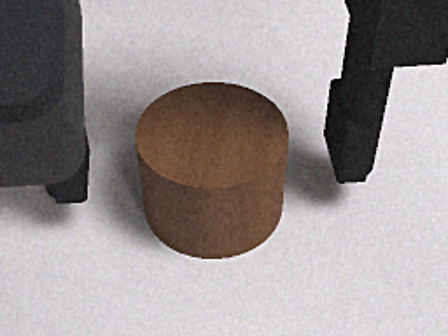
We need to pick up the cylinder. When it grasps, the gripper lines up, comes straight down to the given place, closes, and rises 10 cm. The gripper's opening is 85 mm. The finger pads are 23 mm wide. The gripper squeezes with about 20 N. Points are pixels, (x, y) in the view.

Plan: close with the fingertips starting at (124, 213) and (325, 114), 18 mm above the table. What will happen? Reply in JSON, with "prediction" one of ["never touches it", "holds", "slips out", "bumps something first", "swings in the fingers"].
{"prediction": "holds"}
